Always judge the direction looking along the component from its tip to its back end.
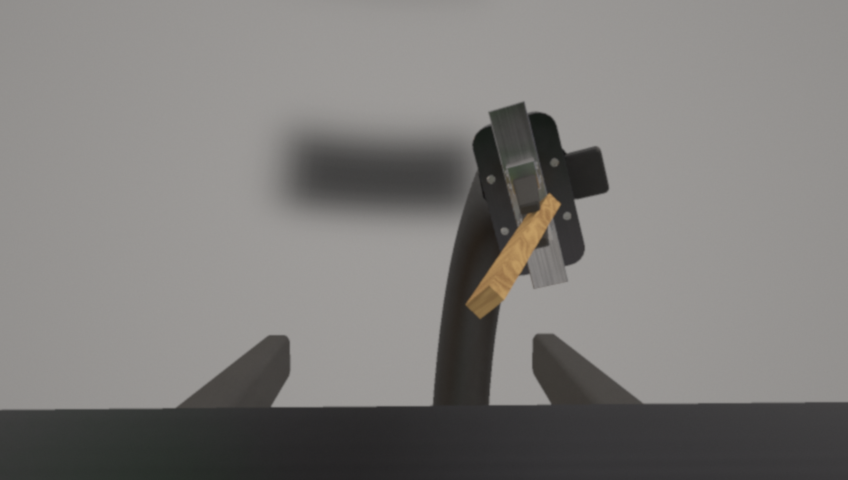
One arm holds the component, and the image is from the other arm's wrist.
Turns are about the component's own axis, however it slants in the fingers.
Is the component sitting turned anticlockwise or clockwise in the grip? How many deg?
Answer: anticlockwise, 31°
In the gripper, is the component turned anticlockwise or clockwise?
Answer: anticlockwise
